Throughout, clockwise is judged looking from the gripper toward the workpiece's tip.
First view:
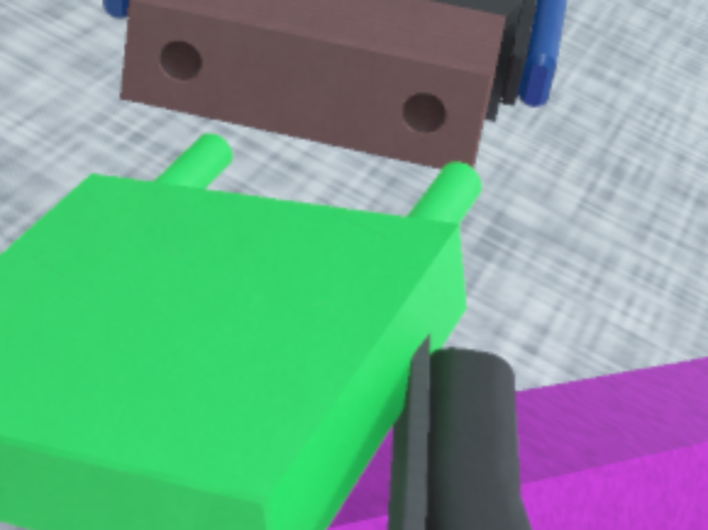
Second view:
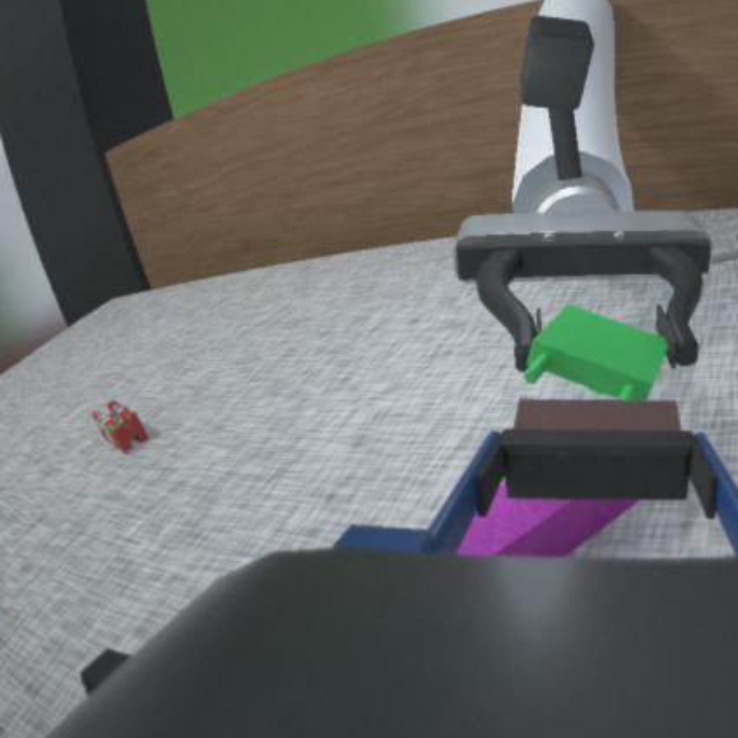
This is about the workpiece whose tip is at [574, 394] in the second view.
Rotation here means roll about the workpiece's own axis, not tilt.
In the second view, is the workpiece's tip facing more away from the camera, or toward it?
toward
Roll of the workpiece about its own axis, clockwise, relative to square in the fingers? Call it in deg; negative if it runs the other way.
-15.7
